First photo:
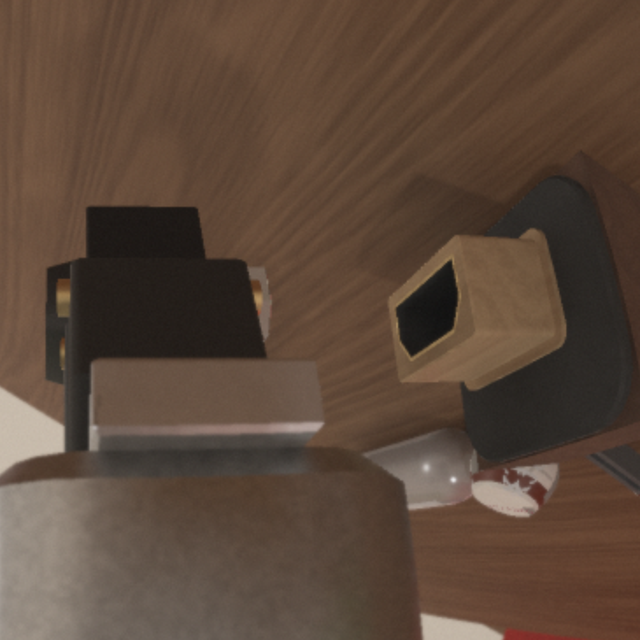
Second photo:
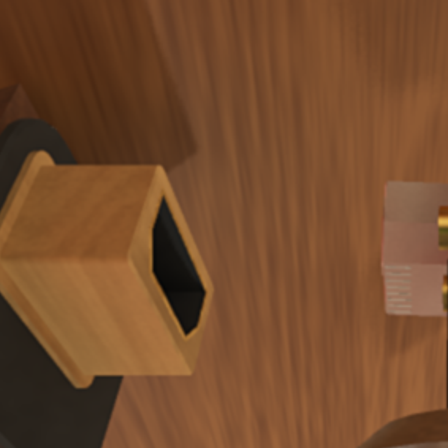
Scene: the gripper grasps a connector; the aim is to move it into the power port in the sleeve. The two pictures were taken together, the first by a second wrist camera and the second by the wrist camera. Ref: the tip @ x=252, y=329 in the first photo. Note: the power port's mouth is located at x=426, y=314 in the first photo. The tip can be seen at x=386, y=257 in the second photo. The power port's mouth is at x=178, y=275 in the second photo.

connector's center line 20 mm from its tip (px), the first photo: x=142, y=328
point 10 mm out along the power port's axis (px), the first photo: x=379, y=313
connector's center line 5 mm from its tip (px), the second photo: x=419, y=258
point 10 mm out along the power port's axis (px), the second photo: x=242, y=275
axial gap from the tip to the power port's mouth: 0.0330 m
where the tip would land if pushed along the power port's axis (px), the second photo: x=165, y=257
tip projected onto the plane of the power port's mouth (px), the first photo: x=413, y=329
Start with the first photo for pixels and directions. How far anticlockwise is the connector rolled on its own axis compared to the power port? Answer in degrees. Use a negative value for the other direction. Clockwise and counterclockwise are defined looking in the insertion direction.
10
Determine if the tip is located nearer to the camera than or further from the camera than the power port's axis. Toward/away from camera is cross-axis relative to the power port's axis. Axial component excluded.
further
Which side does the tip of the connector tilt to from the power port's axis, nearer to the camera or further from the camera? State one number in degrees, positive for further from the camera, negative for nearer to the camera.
3
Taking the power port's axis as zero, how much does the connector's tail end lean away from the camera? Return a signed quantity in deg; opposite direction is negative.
-3
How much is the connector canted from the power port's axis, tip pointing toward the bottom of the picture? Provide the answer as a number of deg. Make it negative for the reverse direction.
1
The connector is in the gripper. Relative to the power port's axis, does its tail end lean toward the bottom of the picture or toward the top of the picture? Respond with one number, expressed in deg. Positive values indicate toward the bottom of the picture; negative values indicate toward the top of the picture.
-1
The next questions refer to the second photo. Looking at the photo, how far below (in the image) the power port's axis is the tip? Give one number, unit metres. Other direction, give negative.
-0.0028
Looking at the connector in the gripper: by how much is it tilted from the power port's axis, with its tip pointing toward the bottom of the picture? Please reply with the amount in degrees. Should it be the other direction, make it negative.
-2
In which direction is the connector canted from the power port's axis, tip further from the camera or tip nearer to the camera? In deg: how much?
nearer, 2°
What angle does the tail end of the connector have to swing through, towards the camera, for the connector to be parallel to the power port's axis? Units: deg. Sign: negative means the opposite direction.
2
